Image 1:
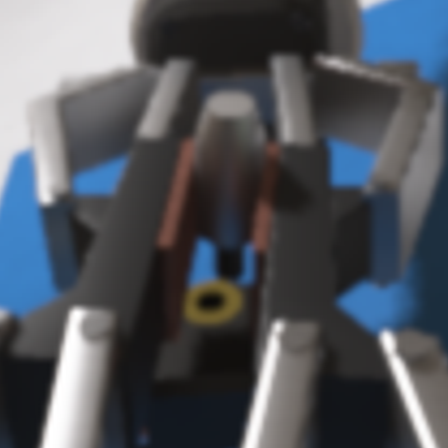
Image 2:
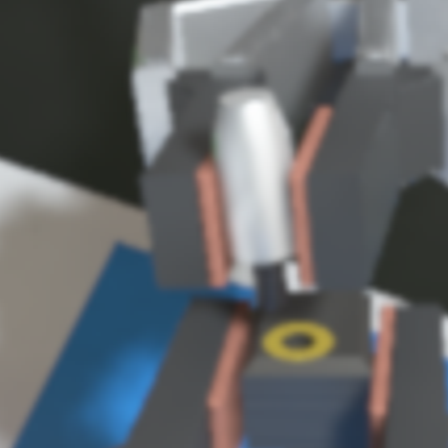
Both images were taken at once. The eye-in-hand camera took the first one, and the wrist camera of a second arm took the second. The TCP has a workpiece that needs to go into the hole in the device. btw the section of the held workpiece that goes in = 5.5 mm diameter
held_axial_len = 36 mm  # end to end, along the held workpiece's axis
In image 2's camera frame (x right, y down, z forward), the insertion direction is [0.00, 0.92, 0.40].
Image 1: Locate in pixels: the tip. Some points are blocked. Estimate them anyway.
(229, 275)

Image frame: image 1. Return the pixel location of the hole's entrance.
(210, 301)

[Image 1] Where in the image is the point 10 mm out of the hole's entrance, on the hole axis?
(205, 258)

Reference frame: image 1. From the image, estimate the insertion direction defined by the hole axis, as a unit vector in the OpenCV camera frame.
[0.08, 0.86, 0.50]

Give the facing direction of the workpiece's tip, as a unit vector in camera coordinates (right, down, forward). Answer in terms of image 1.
[-0.01, 0.87, 0.50]

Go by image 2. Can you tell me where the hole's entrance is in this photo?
(298, 341)

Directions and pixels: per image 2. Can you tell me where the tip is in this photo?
(273, 306)

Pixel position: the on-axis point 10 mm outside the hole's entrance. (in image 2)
(297, 287)

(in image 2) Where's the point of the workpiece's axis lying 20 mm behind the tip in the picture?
(258, 194)

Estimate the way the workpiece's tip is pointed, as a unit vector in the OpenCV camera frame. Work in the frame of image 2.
[0.08, 0.91, 0.40]

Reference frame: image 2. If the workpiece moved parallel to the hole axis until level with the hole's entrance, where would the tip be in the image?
(275, 339)

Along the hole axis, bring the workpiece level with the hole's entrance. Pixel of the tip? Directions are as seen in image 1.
(232, 302)

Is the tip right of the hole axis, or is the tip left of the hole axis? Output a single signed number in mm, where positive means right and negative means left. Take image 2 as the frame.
-3.8

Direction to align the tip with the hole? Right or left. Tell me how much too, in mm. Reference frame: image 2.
3.8 mm right
